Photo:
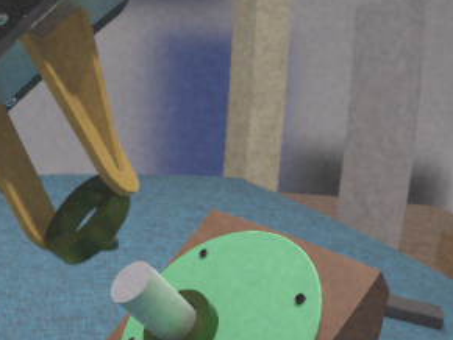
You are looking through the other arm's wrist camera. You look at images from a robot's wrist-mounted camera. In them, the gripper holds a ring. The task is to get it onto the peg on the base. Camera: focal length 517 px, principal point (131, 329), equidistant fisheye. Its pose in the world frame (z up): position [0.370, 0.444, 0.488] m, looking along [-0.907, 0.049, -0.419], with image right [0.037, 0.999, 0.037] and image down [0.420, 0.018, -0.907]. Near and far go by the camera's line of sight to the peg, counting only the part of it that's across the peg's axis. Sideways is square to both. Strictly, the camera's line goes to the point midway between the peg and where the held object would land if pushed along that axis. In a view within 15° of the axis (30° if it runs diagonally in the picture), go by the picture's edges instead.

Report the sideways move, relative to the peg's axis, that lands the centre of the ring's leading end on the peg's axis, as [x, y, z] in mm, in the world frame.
[-2.0, -5.1, -3.8]

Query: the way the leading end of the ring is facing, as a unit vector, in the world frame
[-0.31, 0.69, -0.65]

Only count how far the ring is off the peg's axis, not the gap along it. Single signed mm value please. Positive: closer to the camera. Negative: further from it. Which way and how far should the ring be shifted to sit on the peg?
-3.4

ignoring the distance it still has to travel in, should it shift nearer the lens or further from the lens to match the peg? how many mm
further from the lens, 3.4 mm

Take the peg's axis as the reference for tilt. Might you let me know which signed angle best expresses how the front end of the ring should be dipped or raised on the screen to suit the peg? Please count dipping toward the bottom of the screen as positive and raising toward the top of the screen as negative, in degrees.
+3°

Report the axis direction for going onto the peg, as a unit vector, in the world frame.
[-0.33, 0.64, -0.69]

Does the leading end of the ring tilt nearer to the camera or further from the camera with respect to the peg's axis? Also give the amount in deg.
Nearer, 2°

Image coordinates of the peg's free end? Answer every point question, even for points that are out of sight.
(130, 281)

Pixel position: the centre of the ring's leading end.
(95, 225)

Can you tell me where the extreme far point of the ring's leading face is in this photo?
(80, 213)

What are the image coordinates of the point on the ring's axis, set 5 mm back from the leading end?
(84, 216)

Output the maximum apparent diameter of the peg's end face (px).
50 px

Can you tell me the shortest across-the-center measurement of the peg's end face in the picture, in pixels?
29 px

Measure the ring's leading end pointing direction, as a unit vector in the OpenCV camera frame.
[0.65, 0.47, 0.59]

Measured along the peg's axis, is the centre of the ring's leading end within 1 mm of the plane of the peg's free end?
No

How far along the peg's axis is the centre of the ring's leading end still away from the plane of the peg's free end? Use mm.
27.4 mm

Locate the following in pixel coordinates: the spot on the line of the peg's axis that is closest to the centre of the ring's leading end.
(79, 235)

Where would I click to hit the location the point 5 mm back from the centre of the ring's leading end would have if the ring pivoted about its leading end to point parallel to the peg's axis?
(84, 216)

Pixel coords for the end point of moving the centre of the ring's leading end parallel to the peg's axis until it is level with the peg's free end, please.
(145, 273)

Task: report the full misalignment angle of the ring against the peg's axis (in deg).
4°
